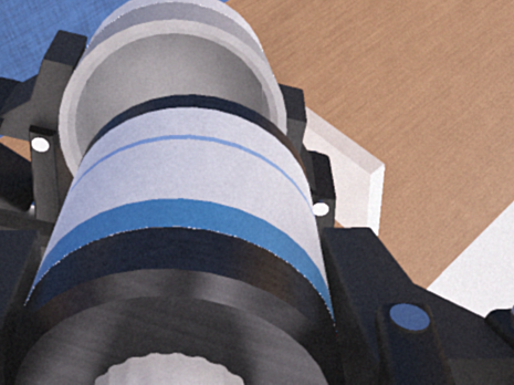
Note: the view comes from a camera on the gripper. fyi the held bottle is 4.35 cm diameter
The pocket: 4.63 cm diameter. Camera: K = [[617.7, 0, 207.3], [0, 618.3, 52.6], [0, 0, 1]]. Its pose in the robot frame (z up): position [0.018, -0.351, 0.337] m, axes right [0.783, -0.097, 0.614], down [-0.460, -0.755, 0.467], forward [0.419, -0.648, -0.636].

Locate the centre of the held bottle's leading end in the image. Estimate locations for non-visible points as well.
[192, 189]
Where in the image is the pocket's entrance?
[173, 130]
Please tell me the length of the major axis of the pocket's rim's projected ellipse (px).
197 px
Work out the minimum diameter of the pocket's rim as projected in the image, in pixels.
181 px
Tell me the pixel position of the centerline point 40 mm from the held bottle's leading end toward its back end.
[175, 375]
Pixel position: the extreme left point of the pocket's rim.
[74, 130]
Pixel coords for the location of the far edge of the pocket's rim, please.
[173, 217]
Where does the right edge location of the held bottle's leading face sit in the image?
[296, 193]
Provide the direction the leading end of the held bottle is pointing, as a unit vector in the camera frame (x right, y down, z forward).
[0.03, -0.41, 0.91]
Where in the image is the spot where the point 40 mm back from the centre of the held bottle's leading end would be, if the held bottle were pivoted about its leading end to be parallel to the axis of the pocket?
[197, 344]
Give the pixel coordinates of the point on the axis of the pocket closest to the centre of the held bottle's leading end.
[171, 190]
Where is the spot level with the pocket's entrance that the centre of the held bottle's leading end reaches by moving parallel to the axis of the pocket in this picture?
[191, 129]
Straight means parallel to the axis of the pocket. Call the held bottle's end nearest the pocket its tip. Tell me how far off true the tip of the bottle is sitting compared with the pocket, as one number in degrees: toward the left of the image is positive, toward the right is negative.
-4°
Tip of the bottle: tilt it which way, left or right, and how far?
4° to the left
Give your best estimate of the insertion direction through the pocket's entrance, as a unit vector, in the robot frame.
[0.50, -0.40, -0.77]
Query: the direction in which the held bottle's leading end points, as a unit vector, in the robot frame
[0.60, -0.28, -0.75]
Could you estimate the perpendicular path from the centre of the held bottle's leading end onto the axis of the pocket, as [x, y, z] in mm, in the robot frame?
[-3.3, 0.4, -2.4]
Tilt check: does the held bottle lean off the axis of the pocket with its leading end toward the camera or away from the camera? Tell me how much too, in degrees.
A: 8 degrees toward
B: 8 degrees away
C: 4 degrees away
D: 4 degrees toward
A
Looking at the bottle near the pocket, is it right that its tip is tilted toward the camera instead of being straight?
Yes
